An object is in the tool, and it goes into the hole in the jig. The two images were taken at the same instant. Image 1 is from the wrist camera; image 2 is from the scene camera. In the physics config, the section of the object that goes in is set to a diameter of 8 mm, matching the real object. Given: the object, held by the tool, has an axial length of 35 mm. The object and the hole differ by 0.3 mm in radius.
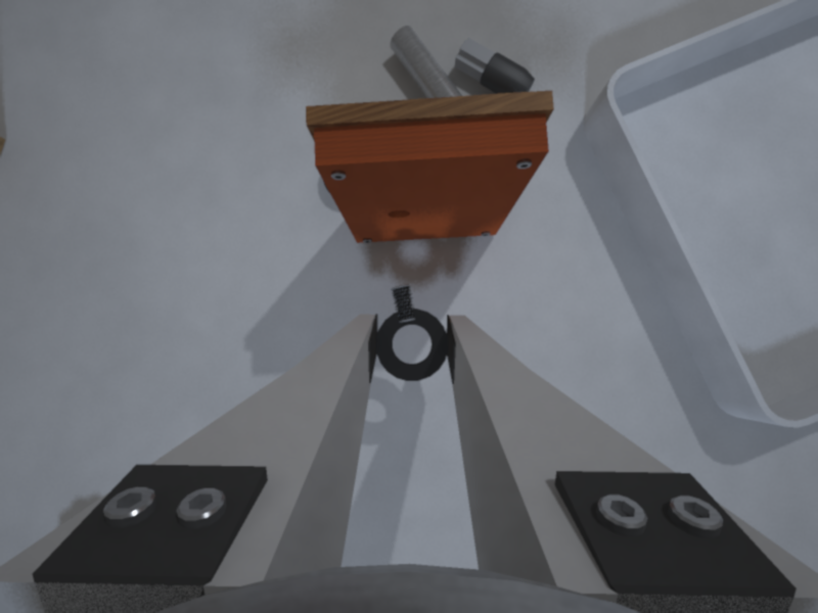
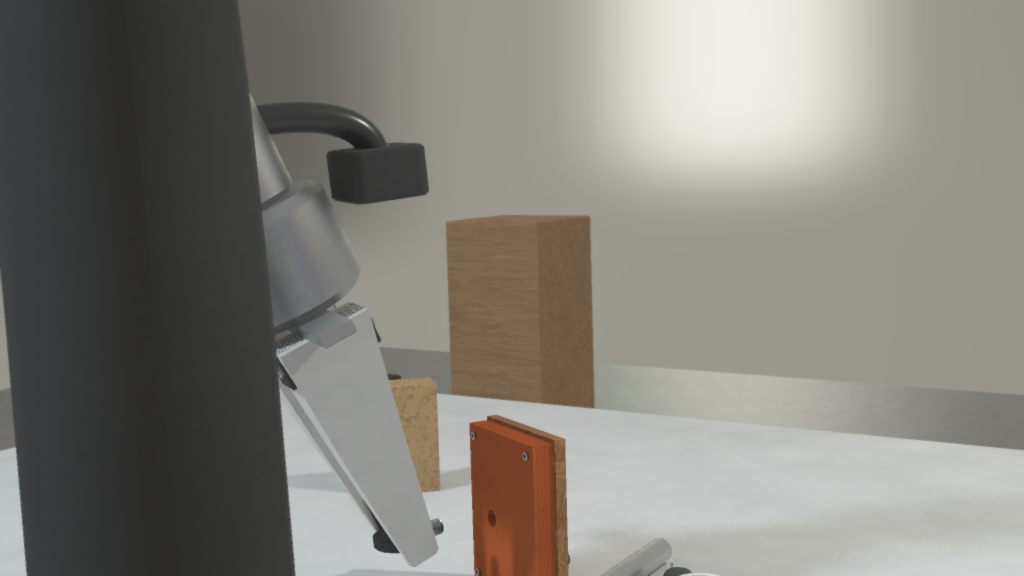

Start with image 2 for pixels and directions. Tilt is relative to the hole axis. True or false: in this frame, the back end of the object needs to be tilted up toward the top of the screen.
True
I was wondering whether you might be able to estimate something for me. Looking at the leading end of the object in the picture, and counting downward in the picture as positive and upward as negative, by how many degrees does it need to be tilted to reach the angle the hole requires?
+7°
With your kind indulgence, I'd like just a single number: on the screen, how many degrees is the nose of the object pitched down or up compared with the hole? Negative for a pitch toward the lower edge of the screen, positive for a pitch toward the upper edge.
+7°
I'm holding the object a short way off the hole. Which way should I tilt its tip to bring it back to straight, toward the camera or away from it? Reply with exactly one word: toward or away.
toward
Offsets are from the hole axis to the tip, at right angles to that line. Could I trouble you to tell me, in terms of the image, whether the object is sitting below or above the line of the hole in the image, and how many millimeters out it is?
Above, 1 mm
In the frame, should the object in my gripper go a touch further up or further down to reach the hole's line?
down
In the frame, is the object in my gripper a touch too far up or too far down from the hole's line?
up
